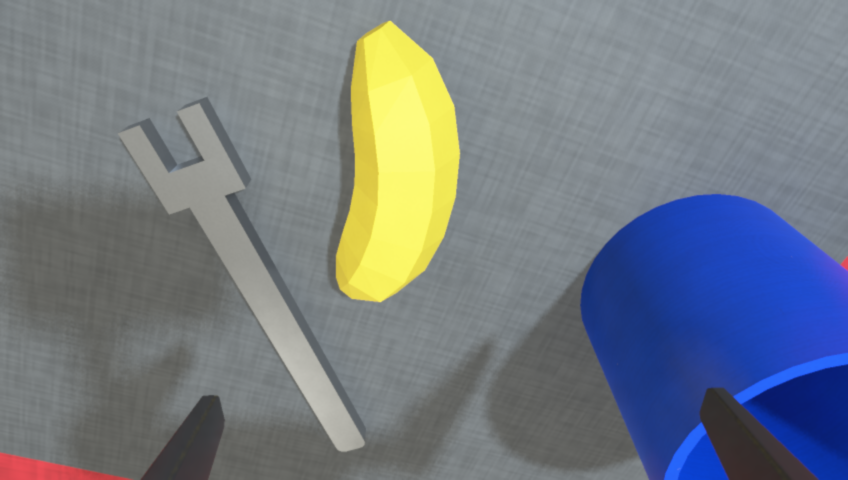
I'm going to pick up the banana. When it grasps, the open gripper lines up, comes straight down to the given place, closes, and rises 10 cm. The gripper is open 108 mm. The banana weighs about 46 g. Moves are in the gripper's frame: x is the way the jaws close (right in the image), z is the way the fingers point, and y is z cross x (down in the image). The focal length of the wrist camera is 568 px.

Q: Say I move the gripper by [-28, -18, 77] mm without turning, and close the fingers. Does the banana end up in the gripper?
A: Yes

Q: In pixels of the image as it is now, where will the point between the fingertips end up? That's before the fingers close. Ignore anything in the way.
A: [362, 190]
